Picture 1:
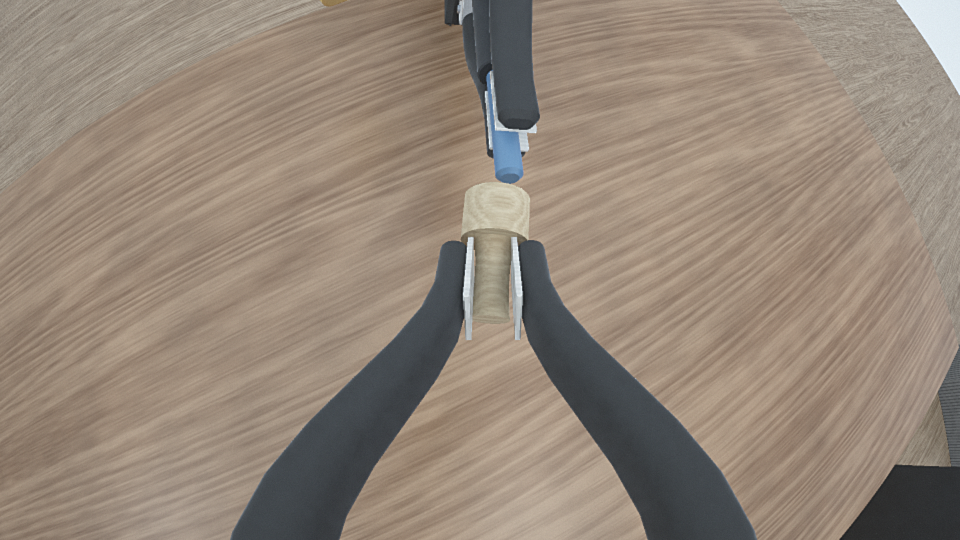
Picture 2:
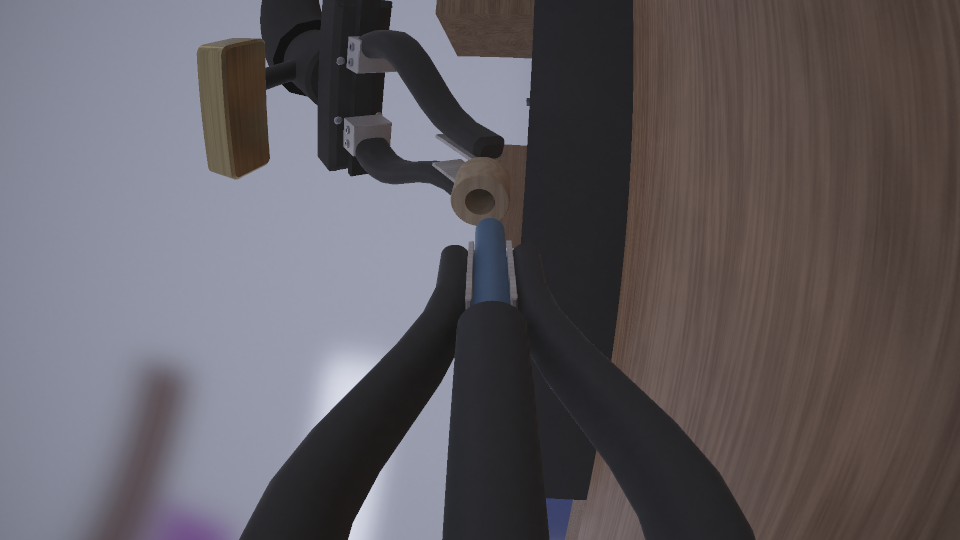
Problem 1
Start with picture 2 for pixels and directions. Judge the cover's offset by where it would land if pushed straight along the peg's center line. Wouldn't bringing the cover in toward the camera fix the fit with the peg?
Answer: No
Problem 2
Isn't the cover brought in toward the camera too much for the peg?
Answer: Yes
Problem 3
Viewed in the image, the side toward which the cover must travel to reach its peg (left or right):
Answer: Right
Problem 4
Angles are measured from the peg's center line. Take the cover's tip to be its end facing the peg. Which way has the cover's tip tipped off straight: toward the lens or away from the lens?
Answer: Away from the lens, by 7°.
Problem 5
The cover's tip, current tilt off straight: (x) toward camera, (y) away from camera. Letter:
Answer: y
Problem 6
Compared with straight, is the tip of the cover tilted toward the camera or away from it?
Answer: The tip is tilted 7° away from the camera.
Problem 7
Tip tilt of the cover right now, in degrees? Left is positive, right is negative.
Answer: +4°
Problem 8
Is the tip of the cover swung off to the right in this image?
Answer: No.
